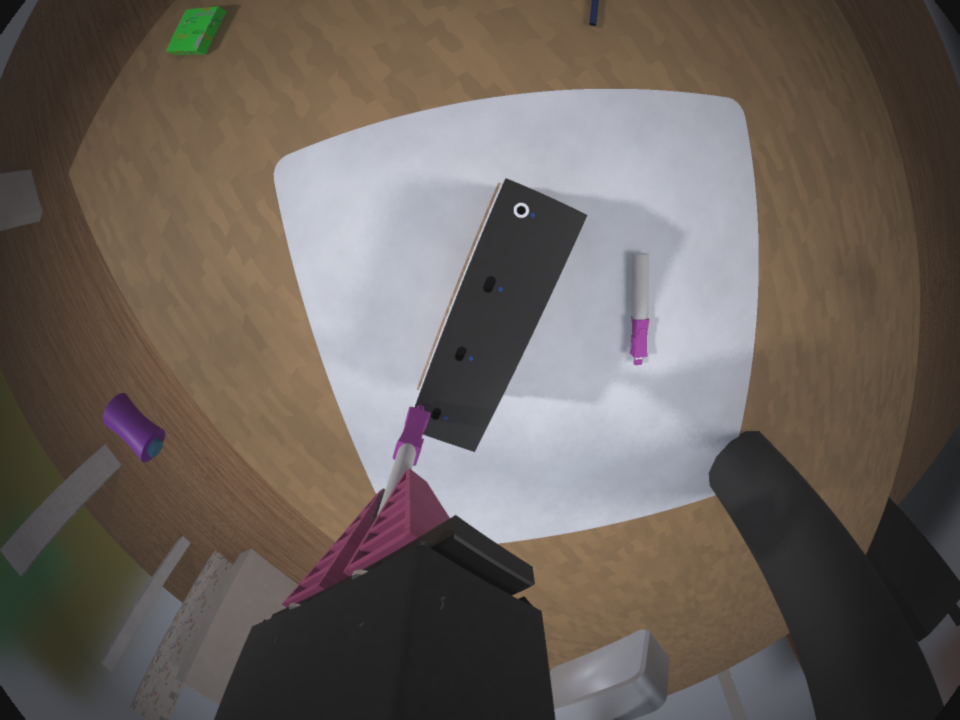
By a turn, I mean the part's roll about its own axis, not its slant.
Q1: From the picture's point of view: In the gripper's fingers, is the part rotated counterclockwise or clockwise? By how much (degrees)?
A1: counterclockwise, 28°
